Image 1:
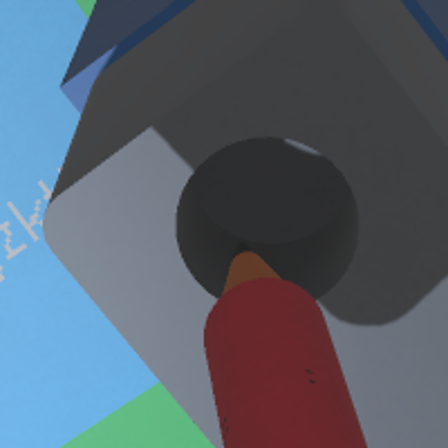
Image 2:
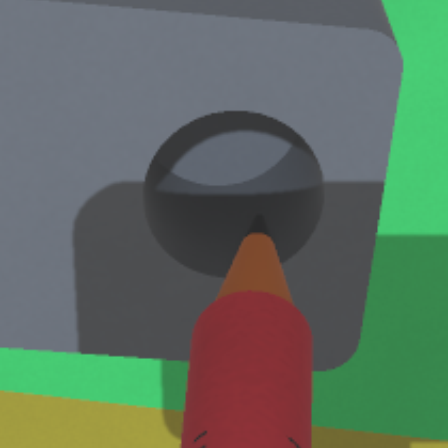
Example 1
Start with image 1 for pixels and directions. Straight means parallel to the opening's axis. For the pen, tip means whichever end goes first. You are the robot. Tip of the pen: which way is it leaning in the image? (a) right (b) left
b
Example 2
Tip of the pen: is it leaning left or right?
Left.
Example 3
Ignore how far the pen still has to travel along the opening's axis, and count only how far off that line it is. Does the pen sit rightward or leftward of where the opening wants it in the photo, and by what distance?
Leftward, 2.0 mm
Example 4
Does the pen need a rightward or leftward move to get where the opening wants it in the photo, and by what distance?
Rightward, 2.0 mm
